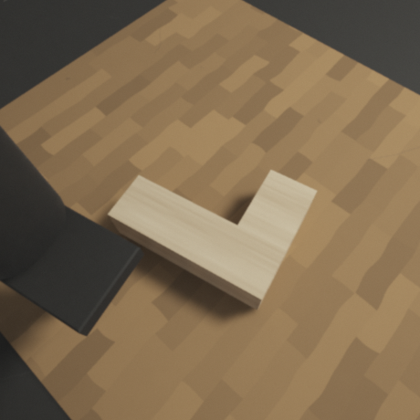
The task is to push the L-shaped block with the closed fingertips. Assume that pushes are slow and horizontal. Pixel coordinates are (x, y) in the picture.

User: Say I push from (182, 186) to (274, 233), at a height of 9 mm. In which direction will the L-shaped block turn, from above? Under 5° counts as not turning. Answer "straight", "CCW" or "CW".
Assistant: CW
